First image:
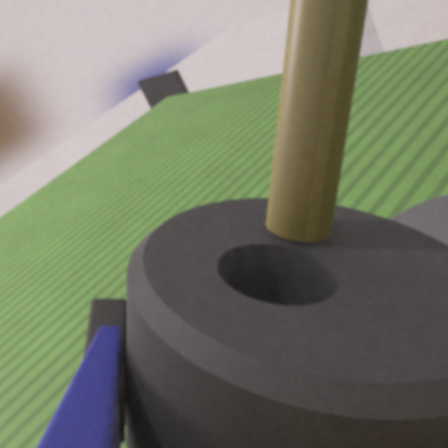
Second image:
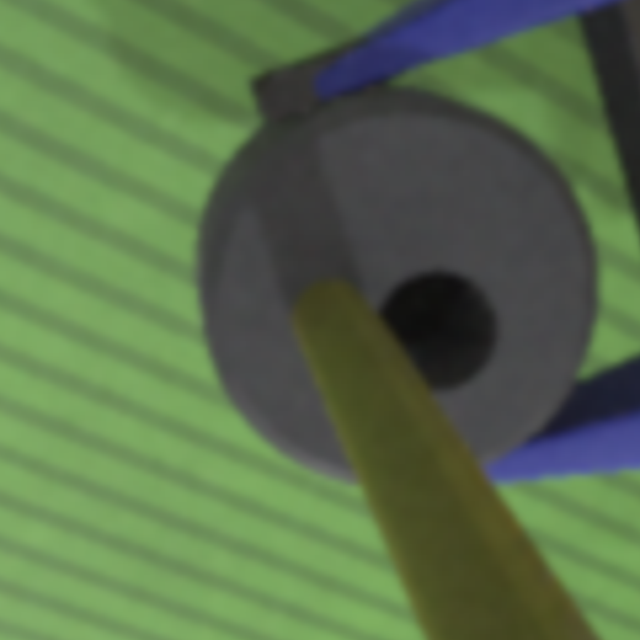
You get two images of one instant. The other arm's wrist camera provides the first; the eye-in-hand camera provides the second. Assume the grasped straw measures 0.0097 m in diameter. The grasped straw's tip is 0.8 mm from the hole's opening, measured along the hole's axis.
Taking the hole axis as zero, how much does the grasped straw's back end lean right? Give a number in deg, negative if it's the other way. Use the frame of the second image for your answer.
0

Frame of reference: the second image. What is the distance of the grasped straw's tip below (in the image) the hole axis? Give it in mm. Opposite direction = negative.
-2.0
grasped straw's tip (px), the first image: [298, 227]
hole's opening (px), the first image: [276, 271]
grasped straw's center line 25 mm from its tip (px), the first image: [320, 62]
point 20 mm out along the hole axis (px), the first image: [294, 124]
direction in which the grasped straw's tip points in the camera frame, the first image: [-0.02, 0.94, 0.34]
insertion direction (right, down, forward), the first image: [-0.02, 0.94, 0.34]
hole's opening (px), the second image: [435, 332]
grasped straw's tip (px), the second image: [330, 317]
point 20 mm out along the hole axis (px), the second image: [463, 365]
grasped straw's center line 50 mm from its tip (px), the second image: [382, 410]
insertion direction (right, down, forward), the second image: [0.02, -0.24, 0.97]
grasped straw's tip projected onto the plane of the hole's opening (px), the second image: [330, 316]
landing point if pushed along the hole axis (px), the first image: [297, 232]
